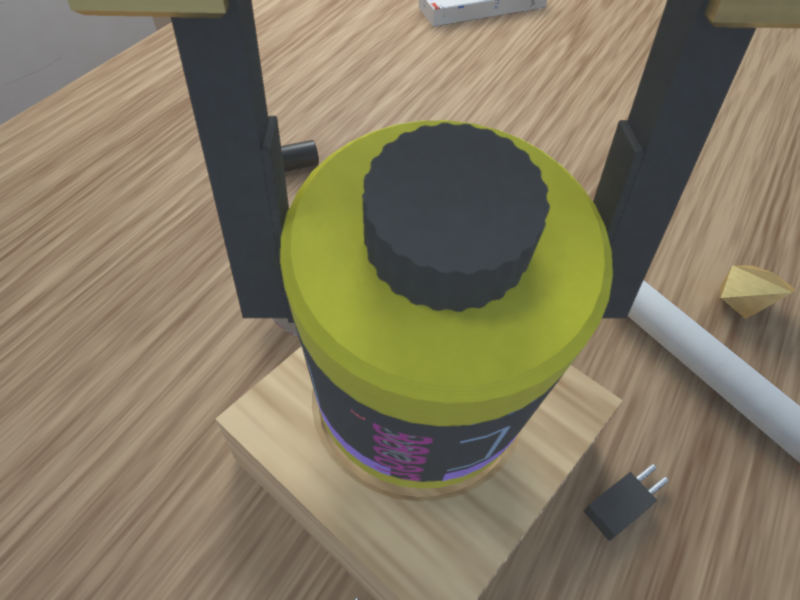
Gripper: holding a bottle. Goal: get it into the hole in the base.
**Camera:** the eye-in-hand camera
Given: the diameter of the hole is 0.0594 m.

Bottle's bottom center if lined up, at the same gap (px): (421, 371)
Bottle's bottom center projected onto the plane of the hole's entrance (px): (418, 406)
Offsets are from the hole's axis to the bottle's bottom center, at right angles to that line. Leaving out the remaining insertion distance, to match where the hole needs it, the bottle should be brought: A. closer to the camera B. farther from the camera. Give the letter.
B
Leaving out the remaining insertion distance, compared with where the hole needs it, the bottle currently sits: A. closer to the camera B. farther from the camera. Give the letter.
A
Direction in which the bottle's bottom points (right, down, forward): [-0.03, 0.46, 0.89]
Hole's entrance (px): (418, 395)
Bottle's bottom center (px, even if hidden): (421, 383)
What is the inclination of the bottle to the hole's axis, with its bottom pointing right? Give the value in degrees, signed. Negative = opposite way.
-1
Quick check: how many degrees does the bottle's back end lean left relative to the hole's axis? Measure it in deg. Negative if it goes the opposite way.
-1
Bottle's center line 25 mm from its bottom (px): (427, 348)
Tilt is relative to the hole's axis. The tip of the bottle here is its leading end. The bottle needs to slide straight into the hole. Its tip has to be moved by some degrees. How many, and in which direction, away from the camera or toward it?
9 degrees, toward the camera.
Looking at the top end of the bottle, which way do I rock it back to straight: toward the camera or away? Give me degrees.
Away from the camera, 9°
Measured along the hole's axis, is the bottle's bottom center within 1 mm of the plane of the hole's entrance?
No
